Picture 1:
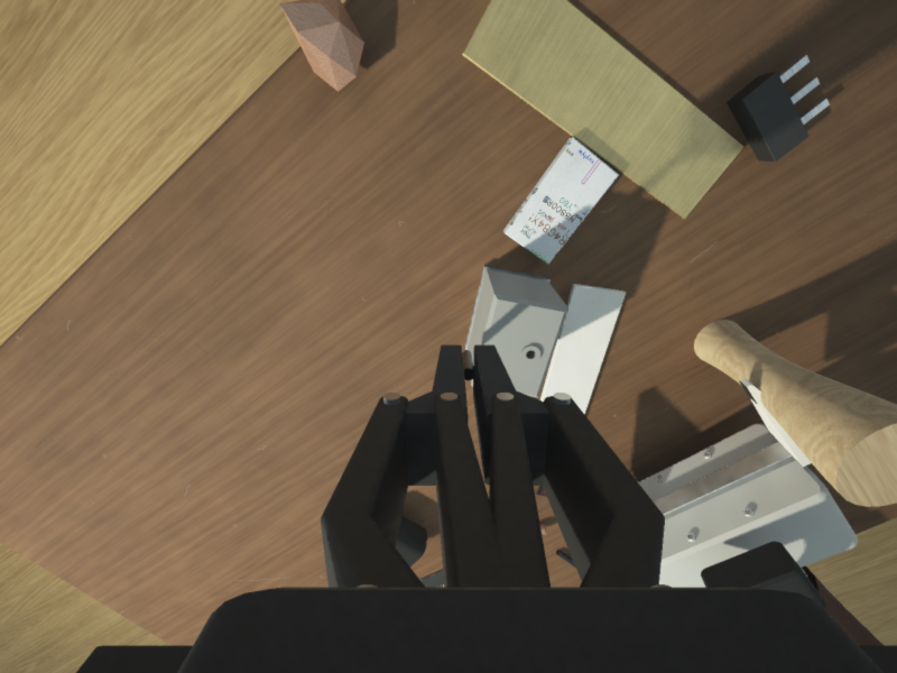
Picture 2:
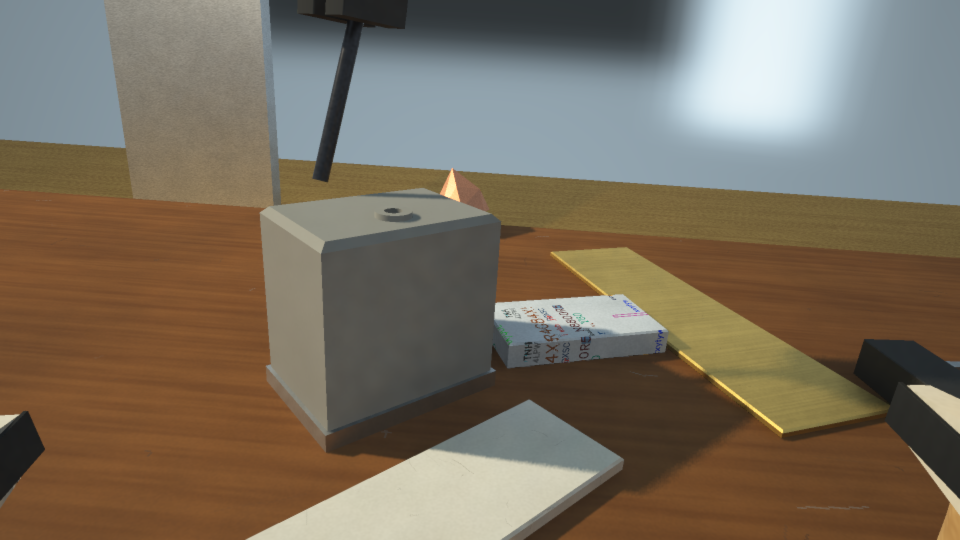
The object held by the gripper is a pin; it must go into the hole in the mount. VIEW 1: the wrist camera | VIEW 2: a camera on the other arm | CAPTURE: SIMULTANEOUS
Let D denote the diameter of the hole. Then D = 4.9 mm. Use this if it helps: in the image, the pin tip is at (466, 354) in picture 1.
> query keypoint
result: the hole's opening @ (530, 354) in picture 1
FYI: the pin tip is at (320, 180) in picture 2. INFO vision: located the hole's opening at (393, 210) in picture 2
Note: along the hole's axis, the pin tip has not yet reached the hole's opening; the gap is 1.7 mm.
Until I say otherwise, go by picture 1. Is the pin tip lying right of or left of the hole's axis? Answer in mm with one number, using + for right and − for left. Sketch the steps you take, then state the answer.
Tip at (466, 354), hole at (530, 354)
Gap along the axis ≈ 1.7 mm
Pushed straight in, it lands at (466, 352)
Its miss has a component of 61.8 px left
Scale that way ≈ 2.0 px/mm
Offset = 61.8 / 2.0 = 30.9 mm
Answer: -30.9
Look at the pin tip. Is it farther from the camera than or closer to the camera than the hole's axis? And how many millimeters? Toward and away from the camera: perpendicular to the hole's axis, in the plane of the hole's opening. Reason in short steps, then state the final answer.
Picture 1: tip at (466, 354), hole at (530, 354)
Picture 2: tip at (320, 180), hole at (393, 210)
Let g be the gap along the axis, d the offset away from picture 1's camera, and s the offset to the right in picture 1
s ≈ -31.0 mm
In picture 1 it looks -11.6 mm out along the axis: 0.47 g + 0.87 d + 0.13 s = -11.6
In picture 2 it looks 8.3 mm out along the axis: 0.96 g - 0.23 d - 0.14 s = 8.3
Solving: g = 1.8 mm, d = -9.7 mm
Answer: Closer, 9.7 mm
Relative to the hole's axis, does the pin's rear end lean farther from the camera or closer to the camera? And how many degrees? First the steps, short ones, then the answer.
If it were straight, the pin would be seen about 26° from end-on
It's seen about 7° from end-on
Its rear end leans 26 - 7 = 19° closer to the camera, so its tip points farther from the camera
Answer: Closer, 19°
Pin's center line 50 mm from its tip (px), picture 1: (468, 370)
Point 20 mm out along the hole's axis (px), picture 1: (538, 373)
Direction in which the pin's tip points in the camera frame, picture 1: [0.04, -0.09, 0.99]
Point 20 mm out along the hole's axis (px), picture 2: (394, 132)
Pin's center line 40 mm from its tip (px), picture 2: (350, 43)
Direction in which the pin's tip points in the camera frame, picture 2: [-0.24, 0.97, 0.06]
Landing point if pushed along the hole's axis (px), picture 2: (320, 186)
